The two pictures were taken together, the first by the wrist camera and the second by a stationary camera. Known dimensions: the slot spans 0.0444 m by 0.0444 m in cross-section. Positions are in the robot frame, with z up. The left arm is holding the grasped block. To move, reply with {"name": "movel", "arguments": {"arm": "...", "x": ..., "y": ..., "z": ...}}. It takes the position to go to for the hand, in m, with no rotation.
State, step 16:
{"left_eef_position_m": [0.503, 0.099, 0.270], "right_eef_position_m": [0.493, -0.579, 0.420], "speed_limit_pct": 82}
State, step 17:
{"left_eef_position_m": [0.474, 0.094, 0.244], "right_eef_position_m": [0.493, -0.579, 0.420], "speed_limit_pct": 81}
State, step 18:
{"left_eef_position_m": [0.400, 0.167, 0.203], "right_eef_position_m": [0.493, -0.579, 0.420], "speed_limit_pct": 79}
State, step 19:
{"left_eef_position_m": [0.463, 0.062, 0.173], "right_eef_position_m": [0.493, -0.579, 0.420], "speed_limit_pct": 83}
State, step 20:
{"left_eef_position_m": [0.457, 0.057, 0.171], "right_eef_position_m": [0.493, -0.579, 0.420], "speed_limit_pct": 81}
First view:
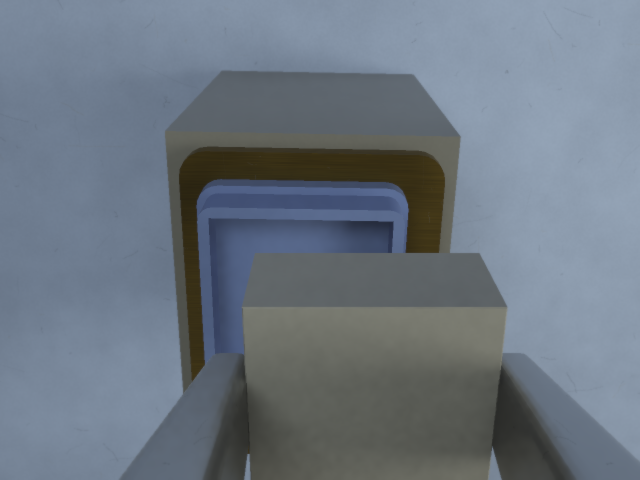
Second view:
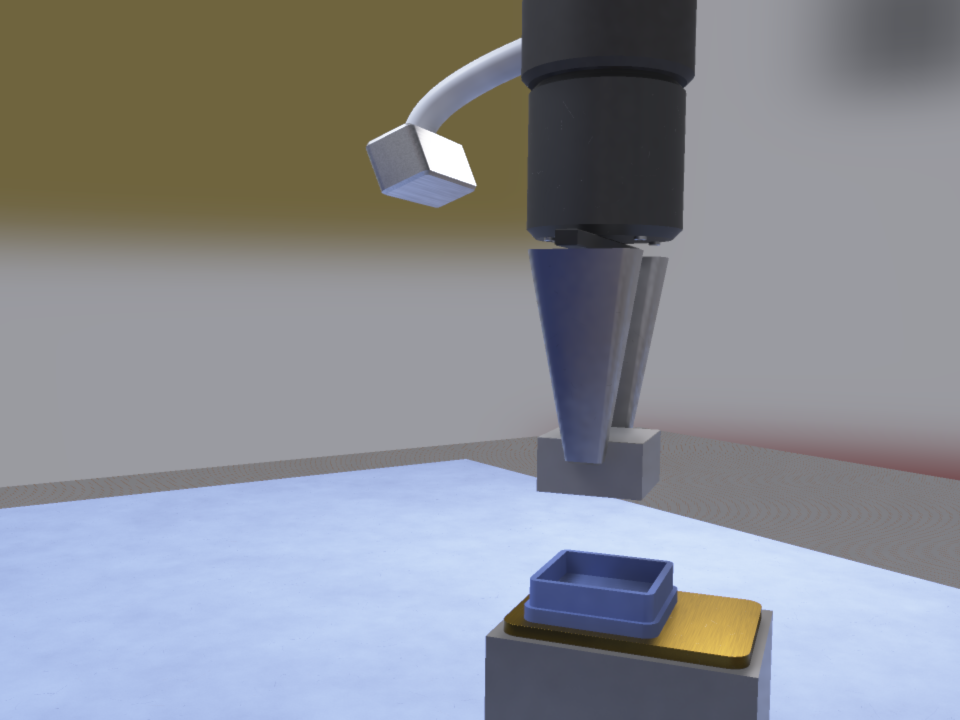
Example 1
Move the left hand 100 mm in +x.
{"name": "movel", "arguments": {"arm": "left", "x": 0.557, "y": 0.057, "z": 0.171}}
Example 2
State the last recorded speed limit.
81%
